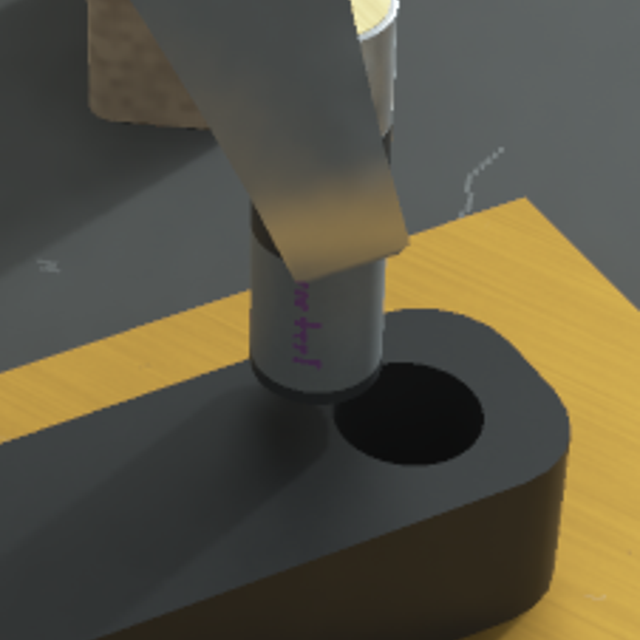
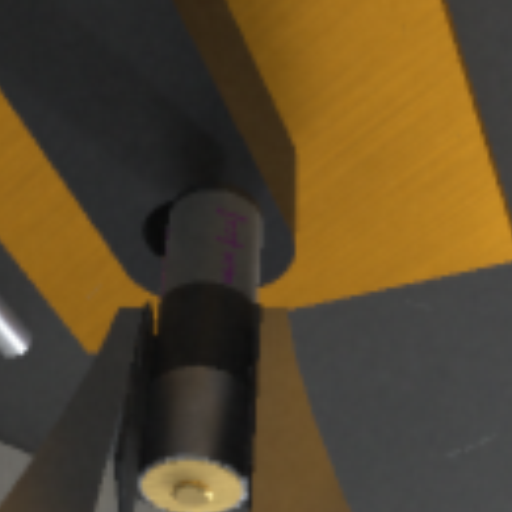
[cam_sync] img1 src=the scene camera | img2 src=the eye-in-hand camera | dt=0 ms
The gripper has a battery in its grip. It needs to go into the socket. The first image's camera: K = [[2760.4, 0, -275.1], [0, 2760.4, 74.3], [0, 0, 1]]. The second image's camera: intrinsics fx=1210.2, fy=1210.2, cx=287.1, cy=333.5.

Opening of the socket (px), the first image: (407, 413)
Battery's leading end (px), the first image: (315, 361)
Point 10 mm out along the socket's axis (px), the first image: (412, 346)
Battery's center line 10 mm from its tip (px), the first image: (316, 295)
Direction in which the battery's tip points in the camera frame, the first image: [0.11, 0.79, 0.61]
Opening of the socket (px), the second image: (192, 234)
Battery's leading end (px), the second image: (216, 213)
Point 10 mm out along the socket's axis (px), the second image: (188, 280)
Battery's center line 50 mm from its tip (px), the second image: (192, 488)
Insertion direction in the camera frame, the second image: [0.01, -0.78, 0.63]
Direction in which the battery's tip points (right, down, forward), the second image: [0.03, -0.77, 0.64]
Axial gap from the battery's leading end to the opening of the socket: 4.5 mm
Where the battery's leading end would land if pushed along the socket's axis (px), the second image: (217, 193)
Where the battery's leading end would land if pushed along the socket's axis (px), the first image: (314, 391)
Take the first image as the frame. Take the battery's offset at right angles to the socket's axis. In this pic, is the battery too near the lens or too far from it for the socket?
Too far
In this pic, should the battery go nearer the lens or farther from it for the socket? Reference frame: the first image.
Nearer
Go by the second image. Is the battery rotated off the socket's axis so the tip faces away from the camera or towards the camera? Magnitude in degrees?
Away, 0.8°
